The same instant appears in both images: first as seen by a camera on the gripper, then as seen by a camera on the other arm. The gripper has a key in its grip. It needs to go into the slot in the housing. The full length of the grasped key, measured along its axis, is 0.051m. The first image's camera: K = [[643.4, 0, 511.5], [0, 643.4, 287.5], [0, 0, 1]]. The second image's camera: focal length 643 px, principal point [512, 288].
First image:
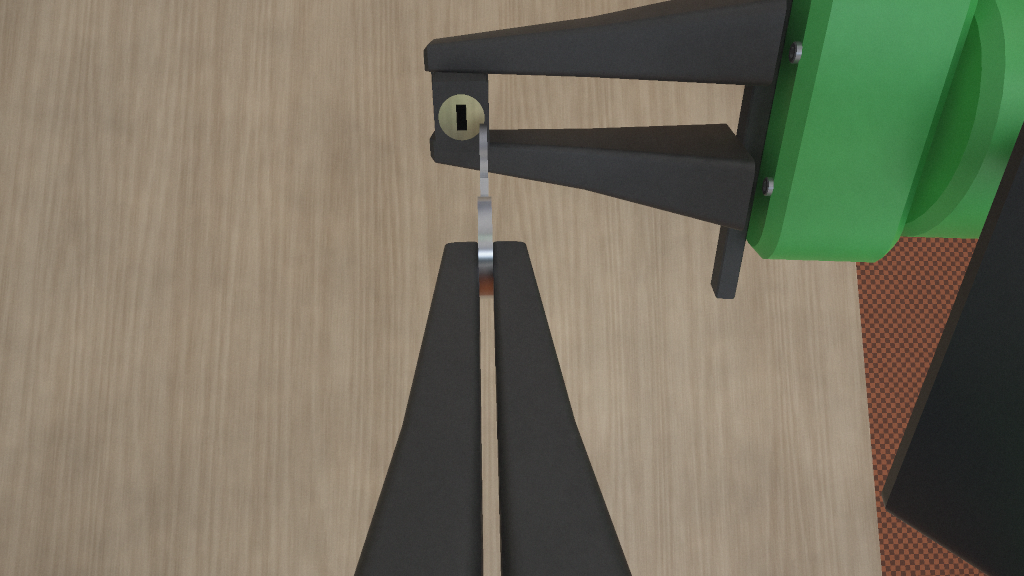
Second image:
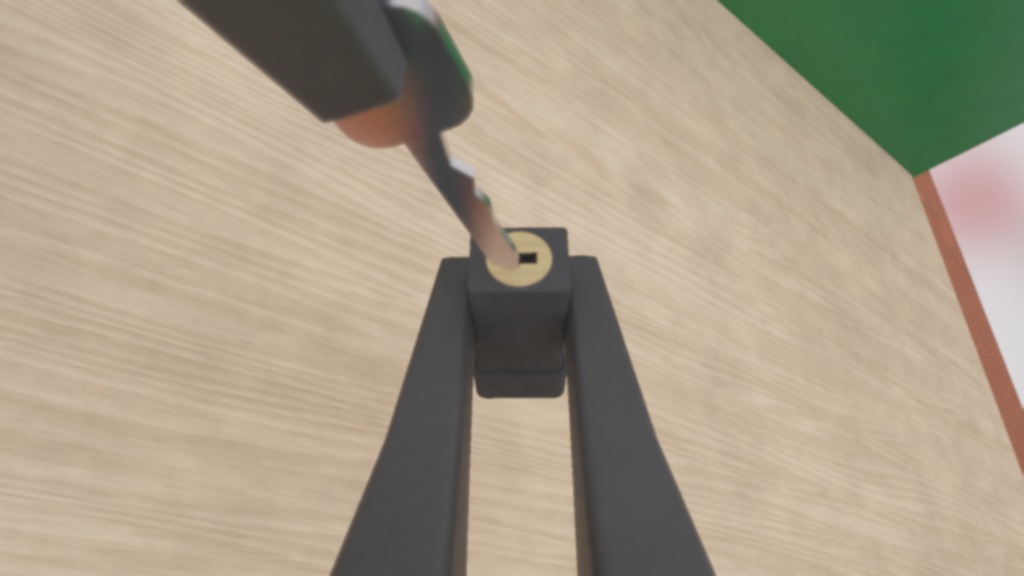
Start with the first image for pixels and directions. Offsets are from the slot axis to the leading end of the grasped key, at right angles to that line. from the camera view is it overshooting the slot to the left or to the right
to the right

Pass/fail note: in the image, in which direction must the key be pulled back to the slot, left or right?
Left

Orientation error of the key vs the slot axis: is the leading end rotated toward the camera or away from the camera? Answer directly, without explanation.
Toward

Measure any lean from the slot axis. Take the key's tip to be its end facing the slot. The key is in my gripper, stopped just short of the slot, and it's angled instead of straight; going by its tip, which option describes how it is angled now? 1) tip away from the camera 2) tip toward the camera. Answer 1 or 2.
2

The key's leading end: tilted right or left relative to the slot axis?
Right

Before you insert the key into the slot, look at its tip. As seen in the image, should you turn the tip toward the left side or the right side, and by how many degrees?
The left side, 3.1 degrees

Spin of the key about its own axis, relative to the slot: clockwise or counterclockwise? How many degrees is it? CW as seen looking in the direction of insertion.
0.0 deg

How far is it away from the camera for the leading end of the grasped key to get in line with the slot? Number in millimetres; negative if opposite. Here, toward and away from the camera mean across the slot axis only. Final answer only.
-1.1

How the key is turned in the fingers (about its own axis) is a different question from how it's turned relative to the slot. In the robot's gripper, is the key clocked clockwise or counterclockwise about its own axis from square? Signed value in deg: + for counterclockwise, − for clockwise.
0.0

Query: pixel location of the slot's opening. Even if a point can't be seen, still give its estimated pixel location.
[461, 117]

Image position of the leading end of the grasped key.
[483, 126]

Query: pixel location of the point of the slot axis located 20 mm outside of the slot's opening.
[462, 140]

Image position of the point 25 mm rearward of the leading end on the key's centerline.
[484, 193]

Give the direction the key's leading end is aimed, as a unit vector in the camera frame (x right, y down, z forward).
[-0.04, -0.77, 0.63]

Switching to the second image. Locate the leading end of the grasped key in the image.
[514, 265]

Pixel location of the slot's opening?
[519, 258]

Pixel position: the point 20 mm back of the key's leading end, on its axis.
[465, 192]

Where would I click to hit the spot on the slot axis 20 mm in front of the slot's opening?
[518, 187]

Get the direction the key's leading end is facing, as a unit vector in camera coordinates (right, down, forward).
[0.37, 0.51, 0.77]

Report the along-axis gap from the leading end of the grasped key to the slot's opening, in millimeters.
5.8 mm

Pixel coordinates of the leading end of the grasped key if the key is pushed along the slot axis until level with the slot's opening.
[514, 283]

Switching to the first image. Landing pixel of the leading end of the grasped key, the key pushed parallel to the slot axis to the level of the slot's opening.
[482, 120]
